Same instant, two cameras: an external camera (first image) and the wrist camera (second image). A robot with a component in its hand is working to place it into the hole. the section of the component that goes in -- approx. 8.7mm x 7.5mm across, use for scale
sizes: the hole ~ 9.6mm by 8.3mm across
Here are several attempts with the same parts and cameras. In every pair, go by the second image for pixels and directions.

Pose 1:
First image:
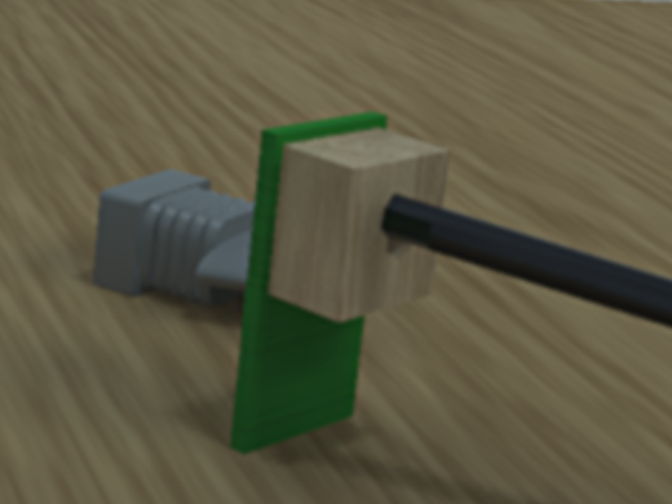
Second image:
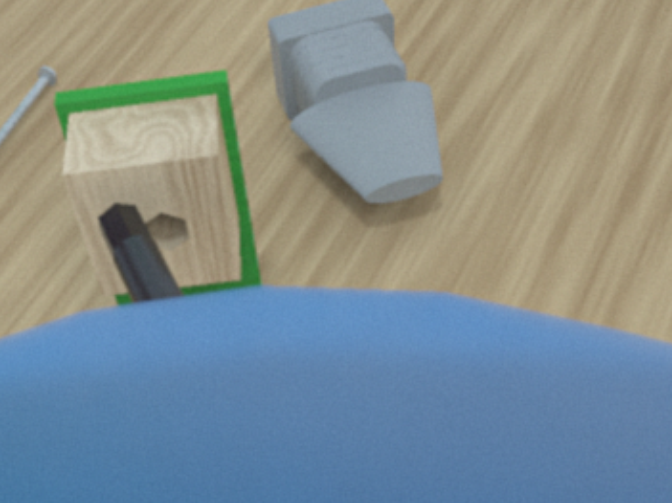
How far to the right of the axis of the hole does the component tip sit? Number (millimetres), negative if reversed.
-9
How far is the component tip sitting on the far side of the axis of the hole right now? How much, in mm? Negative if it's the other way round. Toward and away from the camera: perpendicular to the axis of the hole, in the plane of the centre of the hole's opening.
-4
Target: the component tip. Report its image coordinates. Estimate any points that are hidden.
(117,218)
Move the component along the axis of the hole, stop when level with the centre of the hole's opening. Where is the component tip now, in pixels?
(118,210)
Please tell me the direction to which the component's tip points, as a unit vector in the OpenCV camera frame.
[-0.39, -0.77, 0.51]

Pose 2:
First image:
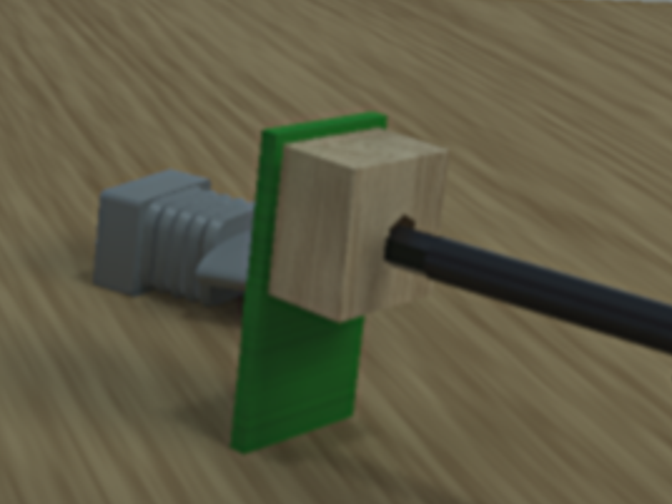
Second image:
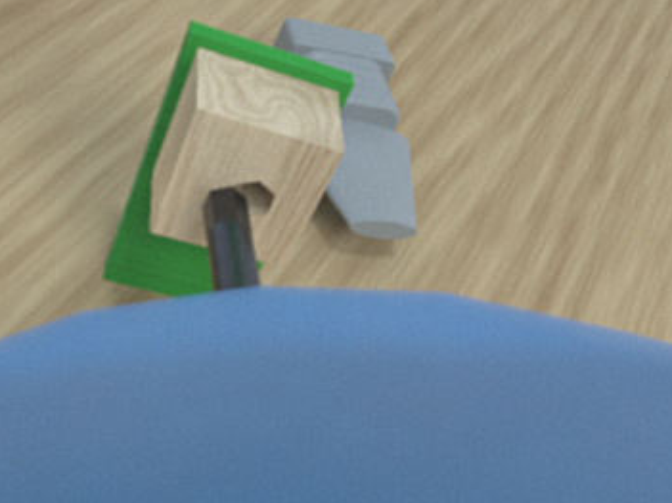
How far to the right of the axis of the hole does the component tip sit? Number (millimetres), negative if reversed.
-5
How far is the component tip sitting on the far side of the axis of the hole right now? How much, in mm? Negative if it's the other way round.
-2
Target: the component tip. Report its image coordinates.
(223,201)
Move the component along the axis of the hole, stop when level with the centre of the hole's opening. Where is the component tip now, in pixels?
(223,191)
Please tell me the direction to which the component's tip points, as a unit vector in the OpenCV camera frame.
[-0.12, -0.83, 0.55]

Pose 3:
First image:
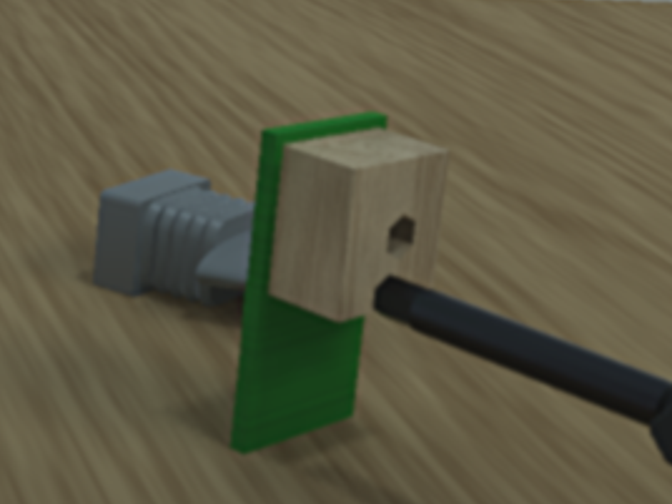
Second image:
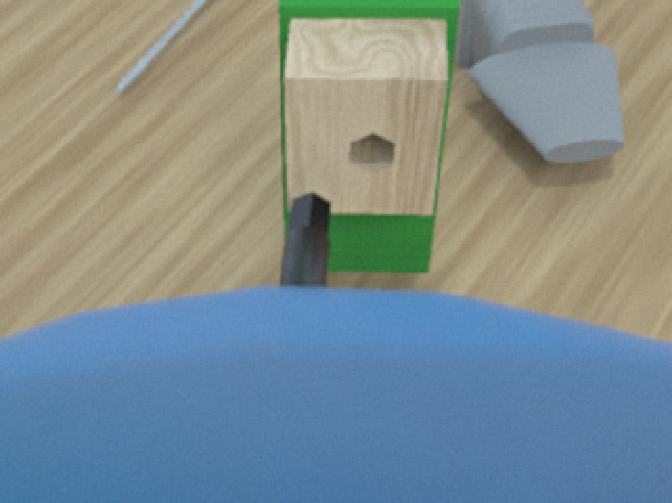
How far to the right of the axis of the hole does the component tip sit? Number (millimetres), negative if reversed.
-11
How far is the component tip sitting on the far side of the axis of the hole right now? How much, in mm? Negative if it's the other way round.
+8
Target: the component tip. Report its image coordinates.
(311,207)
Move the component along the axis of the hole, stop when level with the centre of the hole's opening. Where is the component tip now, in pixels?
(313,186)
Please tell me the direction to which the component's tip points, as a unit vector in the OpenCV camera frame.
[0.11, -0.81, 0.57]
